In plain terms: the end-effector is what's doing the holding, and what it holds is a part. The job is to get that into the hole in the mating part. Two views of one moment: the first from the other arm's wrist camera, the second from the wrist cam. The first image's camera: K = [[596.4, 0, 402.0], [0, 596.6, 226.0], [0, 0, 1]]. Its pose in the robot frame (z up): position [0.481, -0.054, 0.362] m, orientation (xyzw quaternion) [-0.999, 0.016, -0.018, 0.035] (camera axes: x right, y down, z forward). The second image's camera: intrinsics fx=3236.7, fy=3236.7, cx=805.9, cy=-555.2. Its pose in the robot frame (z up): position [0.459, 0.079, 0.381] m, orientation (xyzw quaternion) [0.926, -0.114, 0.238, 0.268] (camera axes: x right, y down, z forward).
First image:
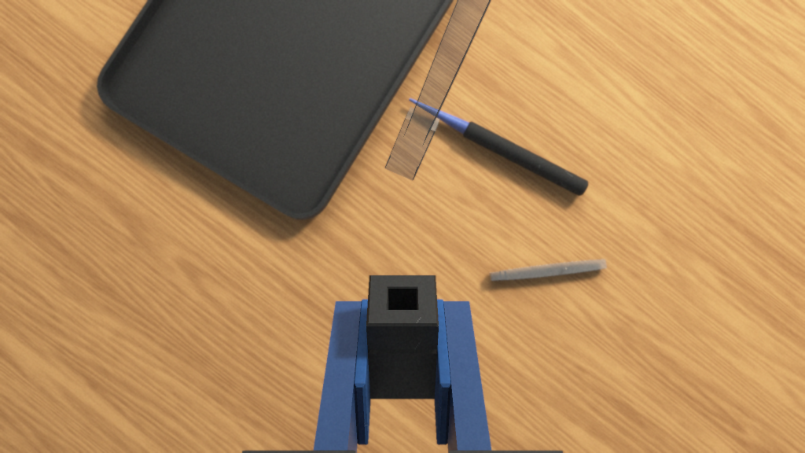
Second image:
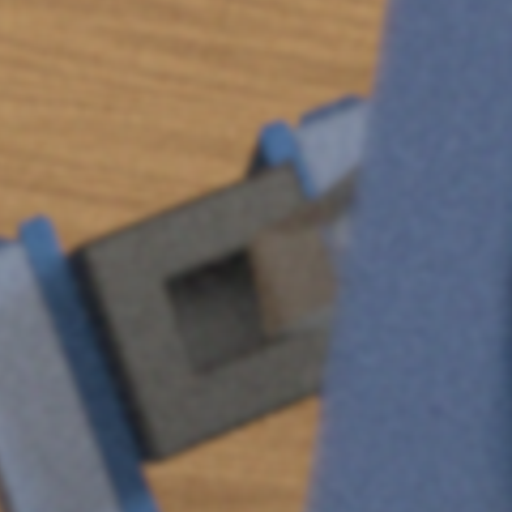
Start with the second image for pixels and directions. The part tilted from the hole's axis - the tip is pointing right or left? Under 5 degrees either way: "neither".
Left

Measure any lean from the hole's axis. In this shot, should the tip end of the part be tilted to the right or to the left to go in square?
It should be tilted to the right.

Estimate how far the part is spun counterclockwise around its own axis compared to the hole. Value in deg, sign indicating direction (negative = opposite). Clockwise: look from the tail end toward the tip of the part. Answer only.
-12

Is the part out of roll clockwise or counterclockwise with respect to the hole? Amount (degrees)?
12 degrees clockwise

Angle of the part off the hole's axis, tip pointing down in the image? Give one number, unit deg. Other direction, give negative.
12

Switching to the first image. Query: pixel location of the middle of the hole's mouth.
[402, 298]

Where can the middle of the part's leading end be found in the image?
[401, 168]

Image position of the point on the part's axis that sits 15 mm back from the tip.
[438, 81]

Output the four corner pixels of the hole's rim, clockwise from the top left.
[388, 287], [416, 287], [417, 308], [387, 308]

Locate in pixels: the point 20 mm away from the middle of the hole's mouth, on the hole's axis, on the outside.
[402, 214]

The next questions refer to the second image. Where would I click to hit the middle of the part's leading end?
[299, 280]

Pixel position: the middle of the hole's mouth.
[227, 308]

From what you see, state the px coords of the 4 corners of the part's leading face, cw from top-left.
[246, 238], [333, 226], [352, 322], [265, 336]

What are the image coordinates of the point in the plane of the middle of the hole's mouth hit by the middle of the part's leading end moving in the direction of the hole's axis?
[224, 309]

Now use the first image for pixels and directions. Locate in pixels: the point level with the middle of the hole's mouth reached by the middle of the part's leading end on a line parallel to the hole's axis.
[401, 298]

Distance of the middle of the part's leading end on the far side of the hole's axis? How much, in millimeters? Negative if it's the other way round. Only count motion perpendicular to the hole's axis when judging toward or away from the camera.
0.0
